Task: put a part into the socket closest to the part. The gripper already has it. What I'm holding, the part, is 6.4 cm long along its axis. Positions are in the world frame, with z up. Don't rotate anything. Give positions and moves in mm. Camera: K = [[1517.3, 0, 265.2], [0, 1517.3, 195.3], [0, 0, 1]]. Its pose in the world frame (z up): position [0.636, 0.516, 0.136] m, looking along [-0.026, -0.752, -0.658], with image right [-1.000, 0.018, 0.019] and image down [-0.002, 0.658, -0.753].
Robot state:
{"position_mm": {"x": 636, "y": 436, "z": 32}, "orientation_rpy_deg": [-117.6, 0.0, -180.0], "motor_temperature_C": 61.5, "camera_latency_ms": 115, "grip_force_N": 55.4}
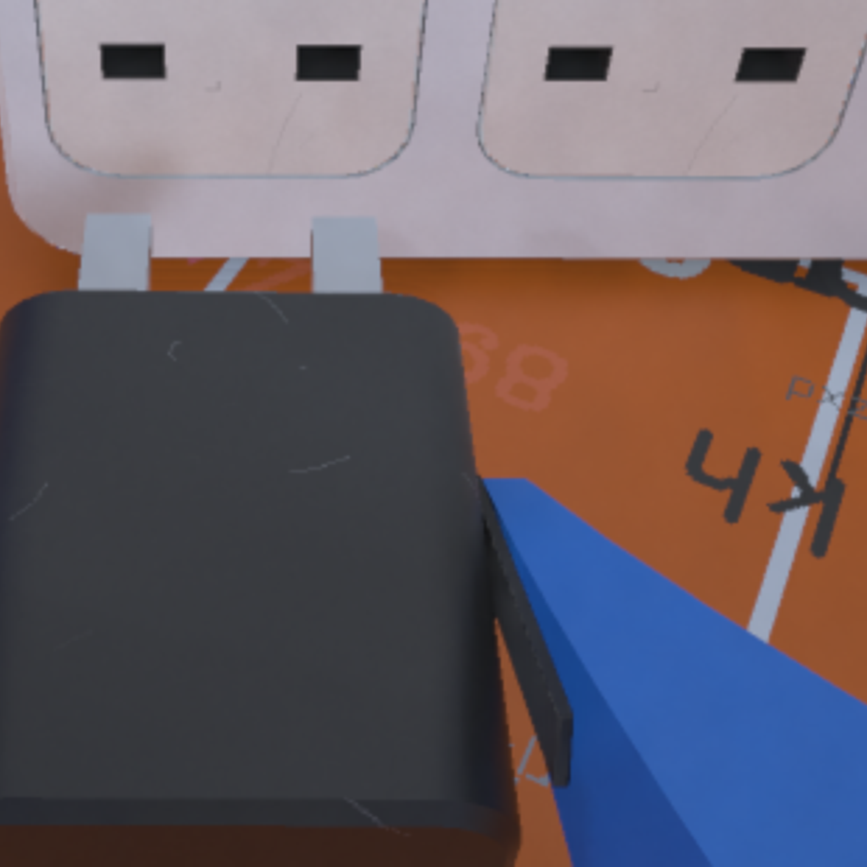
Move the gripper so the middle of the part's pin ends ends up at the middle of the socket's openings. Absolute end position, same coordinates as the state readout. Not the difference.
{"x": 636, "y": 408, "z": 32}
